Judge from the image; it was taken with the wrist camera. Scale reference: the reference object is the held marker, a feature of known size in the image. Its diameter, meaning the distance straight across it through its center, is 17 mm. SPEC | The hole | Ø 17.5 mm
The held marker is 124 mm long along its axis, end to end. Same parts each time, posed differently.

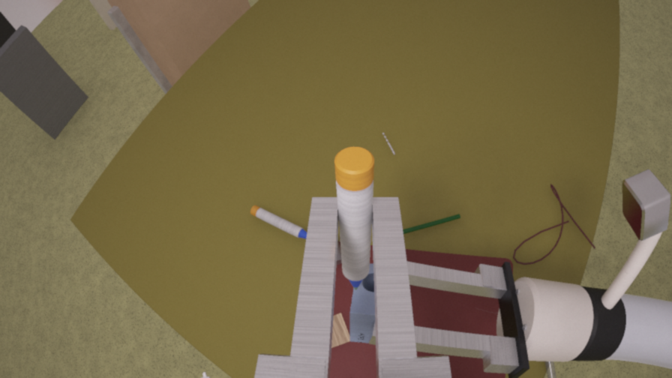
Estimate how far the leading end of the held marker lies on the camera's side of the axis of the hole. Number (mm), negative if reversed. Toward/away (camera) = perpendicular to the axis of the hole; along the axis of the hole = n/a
9
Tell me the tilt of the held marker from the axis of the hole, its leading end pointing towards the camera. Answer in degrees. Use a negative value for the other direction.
-10.2
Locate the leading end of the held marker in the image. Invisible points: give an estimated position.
(355, 288)
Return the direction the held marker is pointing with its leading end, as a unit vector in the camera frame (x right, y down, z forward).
[0.05, 0.67, 0.74]

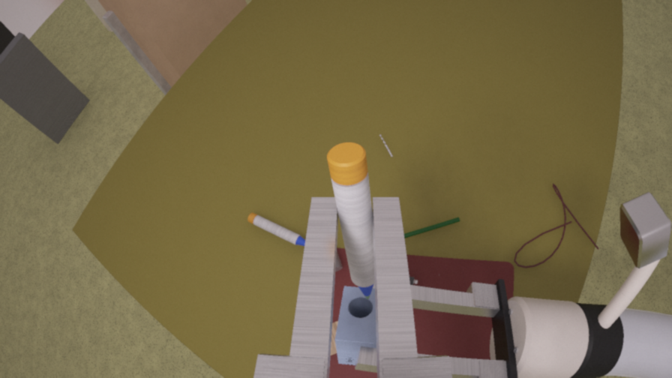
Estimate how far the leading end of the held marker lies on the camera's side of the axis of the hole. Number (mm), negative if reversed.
0
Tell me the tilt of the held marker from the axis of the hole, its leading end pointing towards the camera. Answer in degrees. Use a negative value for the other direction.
-3.3
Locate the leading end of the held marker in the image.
(367, 298)
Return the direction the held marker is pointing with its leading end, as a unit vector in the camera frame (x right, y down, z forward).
[0.14, 0.73, 0.66]

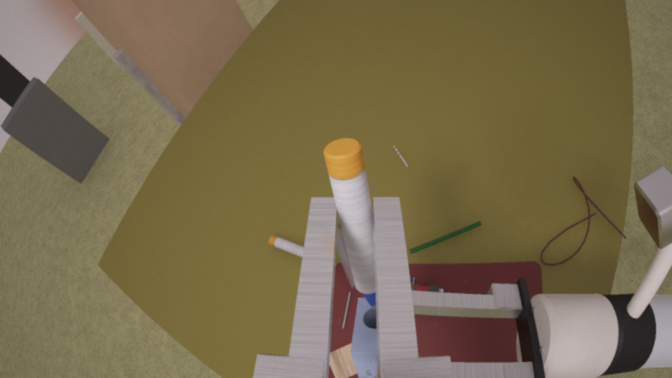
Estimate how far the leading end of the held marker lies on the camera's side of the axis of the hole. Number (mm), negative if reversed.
0
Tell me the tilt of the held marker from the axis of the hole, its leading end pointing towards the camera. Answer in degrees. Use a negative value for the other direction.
0.0
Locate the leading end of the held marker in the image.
(373, 308)
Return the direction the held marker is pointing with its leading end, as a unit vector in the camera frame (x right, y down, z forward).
[0.19, 0.80, 0.57]

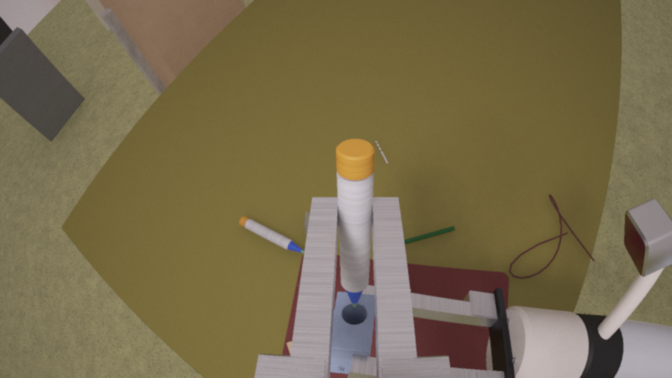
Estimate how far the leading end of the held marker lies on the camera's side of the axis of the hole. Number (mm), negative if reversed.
-2
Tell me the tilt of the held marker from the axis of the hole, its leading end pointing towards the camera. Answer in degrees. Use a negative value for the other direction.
-0.4
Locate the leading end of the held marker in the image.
(354, 306)
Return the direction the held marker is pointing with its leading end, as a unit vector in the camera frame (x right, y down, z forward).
[0.04, 0.79, 0.61]

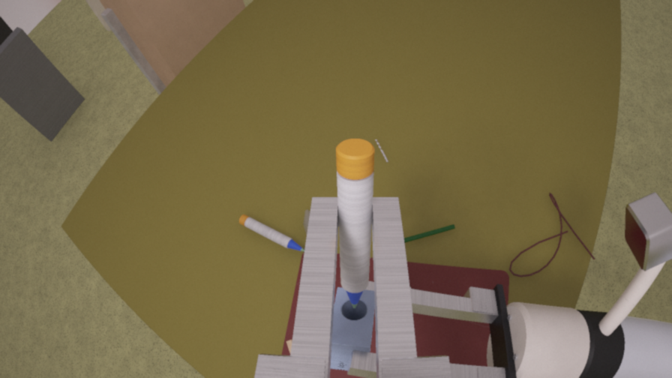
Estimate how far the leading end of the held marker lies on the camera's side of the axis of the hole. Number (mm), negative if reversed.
0
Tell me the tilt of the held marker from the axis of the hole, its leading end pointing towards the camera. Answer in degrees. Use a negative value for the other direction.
0.0
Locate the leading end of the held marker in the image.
(354, 307)
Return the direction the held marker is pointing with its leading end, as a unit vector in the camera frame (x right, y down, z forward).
[0.04, 0.79, 0.61]

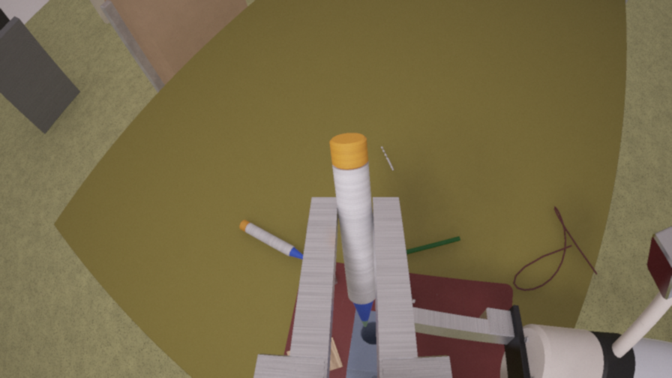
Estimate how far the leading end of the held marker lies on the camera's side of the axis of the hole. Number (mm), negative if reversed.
0
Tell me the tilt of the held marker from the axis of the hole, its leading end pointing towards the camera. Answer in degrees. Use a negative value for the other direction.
10.0
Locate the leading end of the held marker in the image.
(365, 326)
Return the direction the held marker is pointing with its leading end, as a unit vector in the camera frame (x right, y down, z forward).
[0.11, 0.89, 0.44]

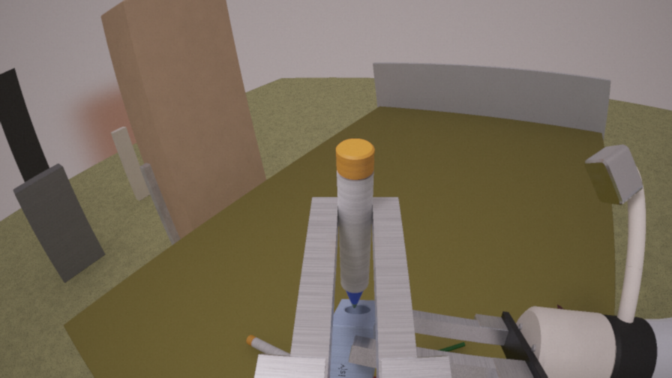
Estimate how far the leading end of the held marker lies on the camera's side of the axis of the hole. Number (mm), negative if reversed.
1
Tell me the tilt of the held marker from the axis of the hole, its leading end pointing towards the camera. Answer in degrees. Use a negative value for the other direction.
-34.4
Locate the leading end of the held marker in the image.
(354, 307)
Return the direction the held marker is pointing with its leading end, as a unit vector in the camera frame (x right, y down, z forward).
[0.04, 0.79, 0.61]

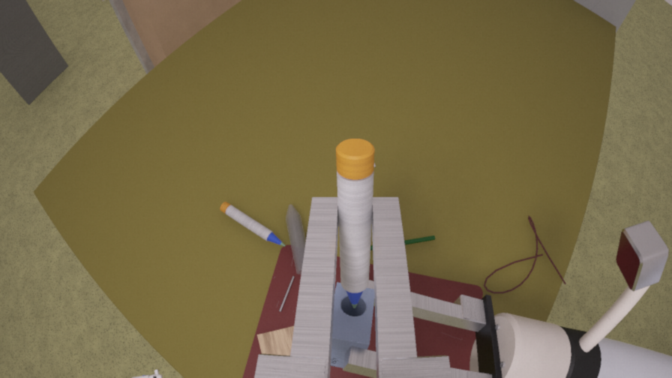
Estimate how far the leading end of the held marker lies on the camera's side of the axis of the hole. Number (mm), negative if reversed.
2
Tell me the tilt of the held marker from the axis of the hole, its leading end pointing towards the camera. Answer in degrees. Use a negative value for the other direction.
-2.7
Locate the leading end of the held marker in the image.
(354, 307)
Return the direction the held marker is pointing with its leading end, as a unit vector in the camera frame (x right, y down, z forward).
[0.04, 0.79, 0.61]
